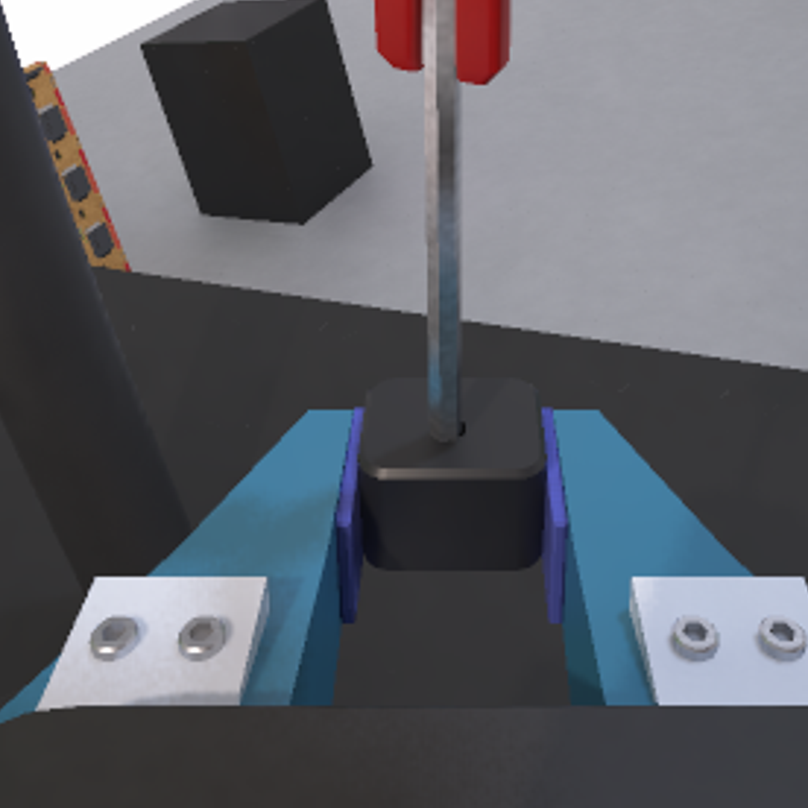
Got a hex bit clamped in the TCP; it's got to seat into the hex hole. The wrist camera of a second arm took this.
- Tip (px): (445, 433)
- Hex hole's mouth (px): (449, 428)
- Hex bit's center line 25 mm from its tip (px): (444, 264)
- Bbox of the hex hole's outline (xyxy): [434, 417, 464, 439]
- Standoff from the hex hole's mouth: 0.8 mm
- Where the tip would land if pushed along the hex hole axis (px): (445, 438)
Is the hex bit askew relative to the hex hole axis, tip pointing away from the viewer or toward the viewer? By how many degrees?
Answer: 0.0 degrees
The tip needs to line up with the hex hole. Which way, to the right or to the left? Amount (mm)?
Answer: 0.5 mm right
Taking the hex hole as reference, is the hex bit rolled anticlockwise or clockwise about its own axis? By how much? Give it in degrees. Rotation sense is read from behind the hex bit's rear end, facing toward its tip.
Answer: Can't tell exactly from this view: somewhere between 32.0 degrees clockwise and 1.0 degrees anticlockwise. A closer look or another angle would help.
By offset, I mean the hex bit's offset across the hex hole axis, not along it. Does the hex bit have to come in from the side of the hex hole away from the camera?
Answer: No
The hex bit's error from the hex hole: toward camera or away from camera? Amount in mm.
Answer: Toward camera, 1.9 mm.
